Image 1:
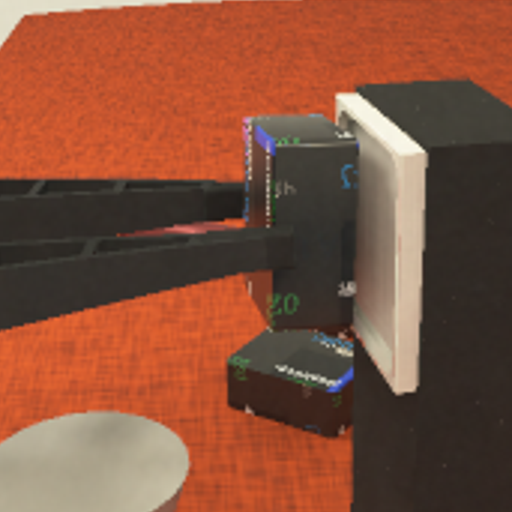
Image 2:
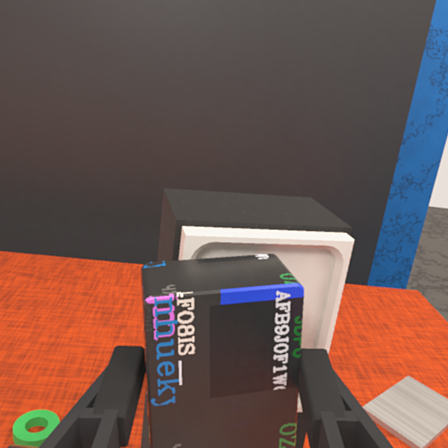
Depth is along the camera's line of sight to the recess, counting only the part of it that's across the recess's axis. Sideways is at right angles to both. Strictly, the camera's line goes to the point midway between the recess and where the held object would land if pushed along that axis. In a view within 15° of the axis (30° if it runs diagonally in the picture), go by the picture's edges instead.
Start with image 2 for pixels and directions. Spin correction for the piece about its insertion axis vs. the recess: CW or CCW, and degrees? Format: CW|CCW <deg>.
CW 6

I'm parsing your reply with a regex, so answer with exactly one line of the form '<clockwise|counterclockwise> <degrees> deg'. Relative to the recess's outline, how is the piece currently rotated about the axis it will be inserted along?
counterclockwise 6 deg

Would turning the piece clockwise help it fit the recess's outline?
Yes.

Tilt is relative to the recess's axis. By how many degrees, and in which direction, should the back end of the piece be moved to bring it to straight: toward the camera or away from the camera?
4°, away from the camera

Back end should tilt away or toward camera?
away

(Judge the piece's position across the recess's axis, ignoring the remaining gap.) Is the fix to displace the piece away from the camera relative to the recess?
Yes

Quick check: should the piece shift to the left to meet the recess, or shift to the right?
It should shift to the right.

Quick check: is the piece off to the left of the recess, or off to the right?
It's off to the left.
